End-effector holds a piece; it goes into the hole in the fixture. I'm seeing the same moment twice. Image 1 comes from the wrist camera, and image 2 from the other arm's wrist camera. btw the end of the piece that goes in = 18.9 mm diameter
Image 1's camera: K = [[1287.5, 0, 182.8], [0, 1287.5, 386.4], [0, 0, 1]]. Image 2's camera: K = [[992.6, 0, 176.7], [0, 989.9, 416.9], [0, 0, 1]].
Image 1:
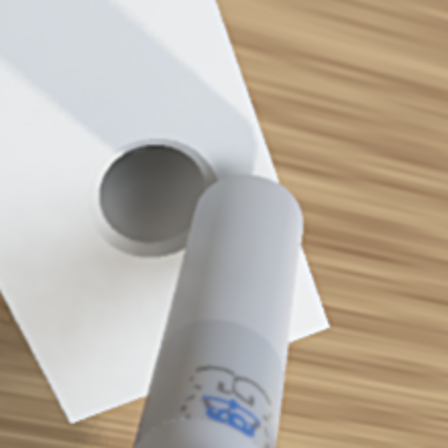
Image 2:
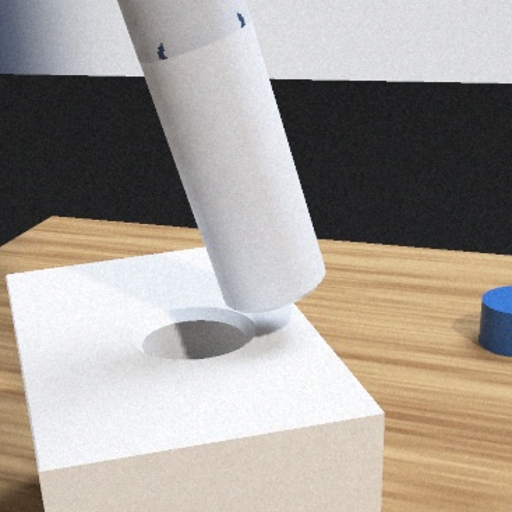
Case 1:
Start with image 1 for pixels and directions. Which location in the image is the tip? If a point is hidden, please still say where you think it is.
[248, 220]

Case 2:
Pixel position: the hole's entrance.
[154, 199]

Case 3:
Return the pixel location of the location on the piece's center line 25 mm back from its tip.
[233, 298]

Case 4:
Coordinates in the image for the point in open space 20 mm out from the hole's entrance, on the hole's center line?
[167, 254]

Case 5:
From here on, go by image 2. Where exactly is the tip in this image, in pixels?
[276, 289]

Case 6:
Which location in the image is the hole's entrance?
[193, 331]

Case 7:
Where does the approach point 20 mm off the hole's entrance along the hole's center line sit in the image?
[186, 229]

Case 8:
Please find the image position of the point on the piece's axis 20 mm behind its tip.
[242, 186]

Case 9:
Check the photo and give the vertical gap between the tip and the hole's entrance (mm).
8.6

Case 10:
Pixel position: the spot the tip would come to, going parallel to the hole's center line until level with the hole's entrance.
[276, 332]

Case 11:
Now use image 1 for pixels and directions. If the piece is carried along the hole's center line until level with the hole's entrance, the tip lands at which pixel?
[240, 197]

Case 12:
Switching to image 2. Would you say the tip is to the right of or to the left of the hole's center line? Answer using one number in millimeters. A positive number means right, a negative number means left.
15.5

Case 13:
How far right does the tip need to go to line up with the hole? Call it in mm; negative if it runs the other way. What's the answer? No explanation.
-15.5

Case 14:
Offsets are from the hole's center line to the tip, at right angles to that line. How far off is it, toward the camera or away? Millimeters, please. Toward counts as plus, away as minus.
+2.3 mm

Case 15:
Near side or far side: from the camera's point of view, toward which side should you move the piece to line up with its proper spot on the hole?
Far side

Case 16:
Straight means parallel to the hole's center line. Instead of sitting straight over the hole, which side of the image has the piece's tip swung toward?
Right

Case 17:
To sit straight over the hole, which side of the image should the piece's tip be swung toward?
Left

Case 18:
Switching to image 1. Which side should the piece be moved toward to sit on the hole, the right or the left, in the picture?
left
